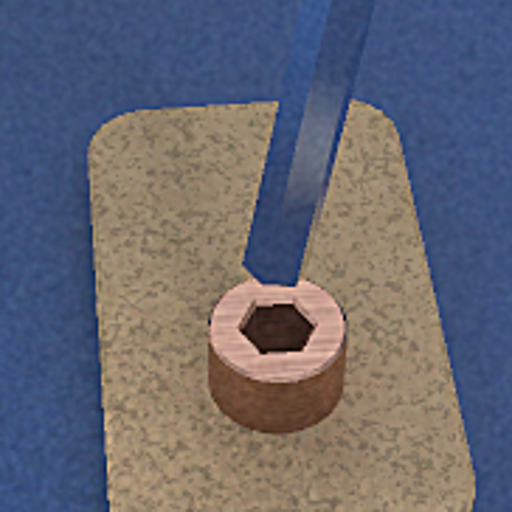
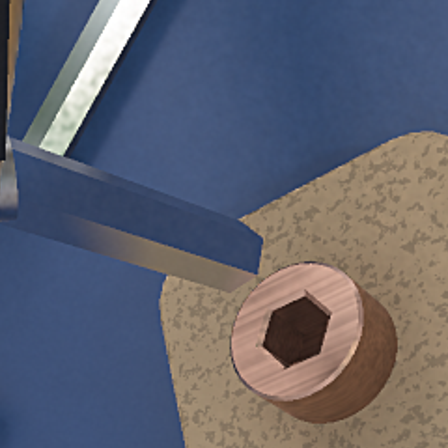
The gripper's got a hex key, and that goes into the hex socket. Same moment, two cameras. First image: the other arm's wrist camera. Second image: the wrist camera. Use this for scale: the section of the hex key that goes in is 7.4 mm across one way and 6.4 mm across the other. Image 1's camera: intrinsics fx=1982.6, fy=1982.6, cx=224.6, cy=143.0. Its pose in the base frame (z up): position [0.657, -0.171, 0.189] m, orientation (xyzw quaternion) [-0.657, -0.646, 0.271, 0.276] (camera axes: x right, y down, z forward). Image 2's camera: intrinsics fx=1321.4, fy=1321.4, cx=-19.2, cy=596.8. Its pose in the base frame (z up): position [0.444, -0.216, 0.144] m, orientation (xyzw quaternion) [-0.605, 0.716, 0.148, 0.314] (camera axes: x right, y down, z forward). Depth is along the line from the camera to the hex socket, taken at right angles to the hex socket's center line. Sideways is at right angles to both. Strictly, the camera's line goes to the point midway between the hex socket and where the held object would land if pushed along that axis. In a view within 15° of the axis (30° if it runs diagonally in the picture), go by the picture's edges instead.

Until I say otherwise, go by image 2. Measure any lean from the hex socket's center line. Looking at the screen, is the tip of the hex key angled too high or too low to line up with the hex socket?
Too high
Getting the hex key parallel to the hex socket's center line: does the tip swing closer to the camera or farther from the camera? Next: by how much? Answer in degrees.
1° farther
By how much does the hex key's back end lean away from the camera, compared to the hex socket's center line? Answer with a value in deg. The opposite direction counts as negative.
1
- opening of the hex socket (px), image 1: [277, 325]
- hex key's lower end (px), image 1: [274, 268]
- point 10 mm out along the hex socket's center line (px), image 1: [279, 266]
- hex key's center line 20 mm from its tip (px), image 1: [309, 124]
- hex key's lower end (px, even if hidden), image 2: [238, 258]
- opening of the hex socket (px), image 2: [292, 329]
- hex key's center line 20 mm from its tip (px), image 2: [108, 215]
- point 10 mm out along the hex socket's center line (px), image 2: [250, 299]
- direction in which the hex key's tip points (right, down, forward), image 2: [0.74, 0.03, 0.68]
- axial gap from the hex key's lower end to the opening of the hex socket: 13 mm
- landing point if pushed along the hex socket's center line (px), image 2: [295, 301]
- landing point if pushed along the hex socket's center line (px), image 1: [272, 347]
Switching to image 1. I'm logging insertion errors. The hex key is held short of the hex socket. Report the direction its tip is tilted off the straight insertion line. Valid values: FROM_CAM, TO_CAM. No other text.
TO_CAM
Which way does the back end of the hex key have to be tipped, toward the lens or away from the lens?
Toward the lens
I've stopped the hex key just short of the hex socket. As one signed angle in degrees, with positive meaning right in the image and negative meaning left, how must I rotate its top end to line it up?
-9°
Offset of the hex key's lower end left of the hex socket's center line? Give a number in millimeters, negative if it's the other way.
1
